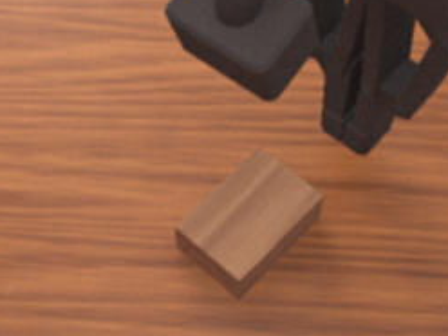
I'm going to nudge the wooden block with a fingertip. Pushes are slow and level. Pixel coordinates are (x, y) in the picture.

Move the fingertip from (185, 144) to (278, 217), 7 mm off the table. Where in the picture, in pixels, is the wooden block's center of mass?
(249, 222)

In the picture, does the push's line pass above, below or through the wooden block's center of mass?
Above it

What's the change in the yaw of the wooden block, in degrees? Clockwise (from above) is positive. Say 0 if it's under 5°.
28
